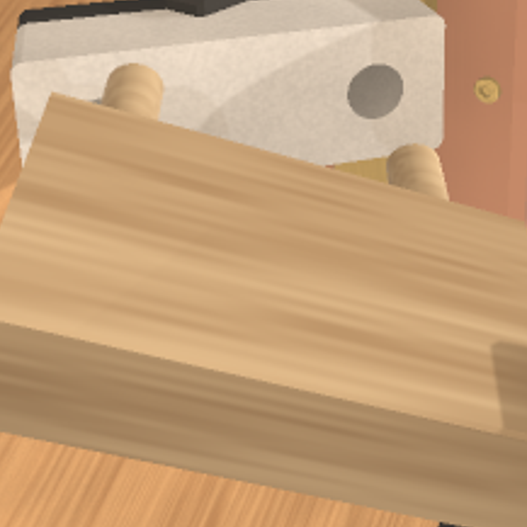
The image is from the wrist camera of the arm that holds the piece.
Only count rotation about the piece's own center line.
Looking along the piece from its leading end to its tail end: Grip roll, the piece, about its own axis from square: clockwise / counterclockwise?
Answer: Counterclockwise

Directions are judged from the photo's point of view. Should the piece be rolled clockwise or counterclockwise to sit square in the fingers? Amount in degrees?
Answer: 20° counterclockwise

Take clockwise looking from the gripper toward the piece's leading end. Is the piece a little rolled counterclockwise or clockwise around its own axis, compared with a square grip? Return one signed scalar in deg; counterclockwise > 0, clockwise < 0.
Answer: -20

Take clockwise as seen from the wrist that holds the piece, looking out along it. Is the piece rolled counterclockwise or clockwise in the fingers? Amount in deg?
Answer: 20° clockwise
